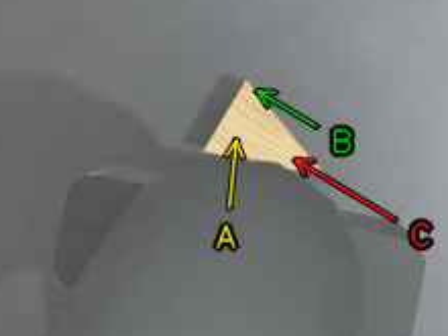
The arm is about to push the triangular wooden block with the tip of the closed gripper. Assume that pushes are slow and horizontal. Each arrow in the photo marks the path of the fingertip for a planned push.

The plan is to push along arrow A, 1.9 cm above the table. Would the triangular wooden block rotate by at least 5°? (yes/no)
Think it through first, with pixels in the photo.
The push goes from [229, 208] to [236, 140].
In the photo, it goes mostly up.
The center of mass is at [259, 134].
The push's line passes left of the center of mass.
Pushing up, left of the center of mass, turns it clockwise.
Answer: yes
